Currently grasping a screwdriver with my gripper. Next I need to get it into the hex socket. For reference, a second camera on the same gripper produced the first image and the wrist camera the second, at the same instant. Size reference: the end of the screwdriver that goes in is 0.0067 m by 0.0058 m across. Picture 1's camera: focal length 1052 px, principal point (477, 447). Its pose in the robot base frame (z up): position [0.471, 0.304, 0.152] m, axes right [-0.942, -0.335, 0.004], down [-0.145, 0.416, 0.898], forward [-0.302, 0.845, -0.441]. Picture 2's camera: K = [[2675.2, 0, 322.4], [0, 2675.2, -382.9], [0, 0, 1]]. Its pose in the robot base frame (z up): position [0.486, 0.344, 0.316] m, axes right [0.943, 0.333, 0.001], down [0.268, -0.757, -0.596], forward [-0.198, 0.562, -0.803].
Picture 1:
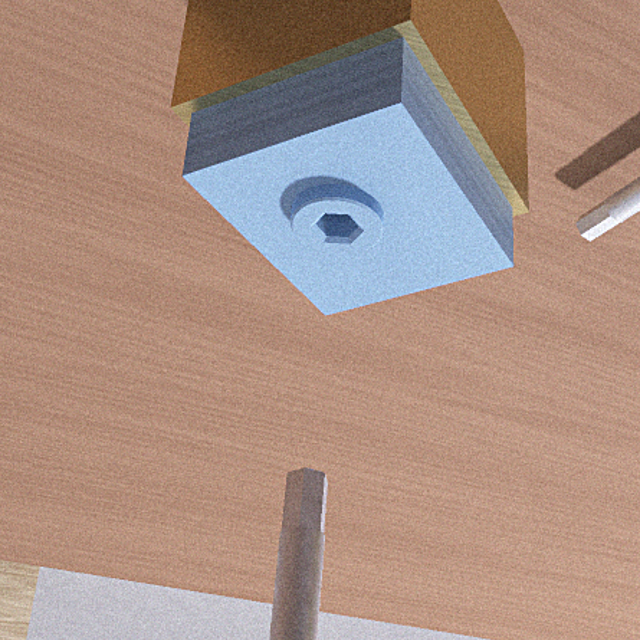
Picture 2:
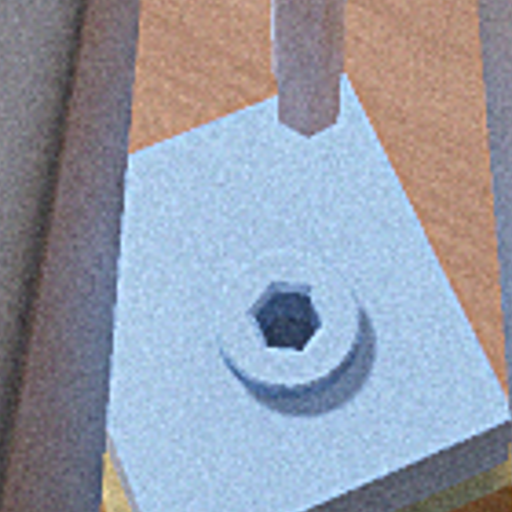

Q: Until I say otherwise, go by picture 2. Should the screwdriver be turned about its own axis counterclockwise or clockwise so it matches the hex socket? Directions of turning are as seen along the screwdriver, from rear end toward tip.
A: counterclockwise
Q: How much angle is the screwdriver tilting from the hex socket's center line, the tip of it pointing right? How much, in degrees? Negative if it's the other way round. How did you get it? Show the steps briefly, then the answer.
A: Tip at (308, 107)
20 mm back along its center line: (308, 17)
If it were straight, that would be at (307, 6)
The difference has a component of 0.6 px right
At about 11.28 px/mm, that's 0.6 / 11.28 = 0.1 mm
Its rear end leans asin(0.1 / 20) = 0° that way
Answer: 0
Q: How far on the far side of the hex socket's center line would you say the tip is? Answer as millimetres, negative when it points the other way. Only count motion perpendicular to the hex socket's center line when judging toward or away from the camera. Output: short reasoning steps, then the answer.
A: Picture 2: tip at (308, 107), hex socket at (288, 317)
Picture 1: tip at (307, 476), hex socket at (336, 228)
Let g be the gap along the axis, d the offset away from picture 2's camera, and s the offset to the right in picture 2
s ≈ 2.4 mm
In picture 2 it looks 19.2 mm out along the axis: 0.37 g + 0.93 d - 0.01 s = 19.2
In picture 1 it looks 37.4 mm out along the axis: 0.79 g + 0.6 d + 0.11 s = 37.4
Solving: g = 44.9 mm, d = 2.8 mm
Answer: +2.8
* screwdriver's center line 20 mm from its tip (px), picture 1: (296, 599)
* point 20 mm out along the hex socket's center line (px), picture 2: (286, 241)
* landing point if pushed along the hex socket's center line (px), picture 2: (309, 293)
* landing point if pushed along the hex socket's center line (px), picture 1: (325, 239)
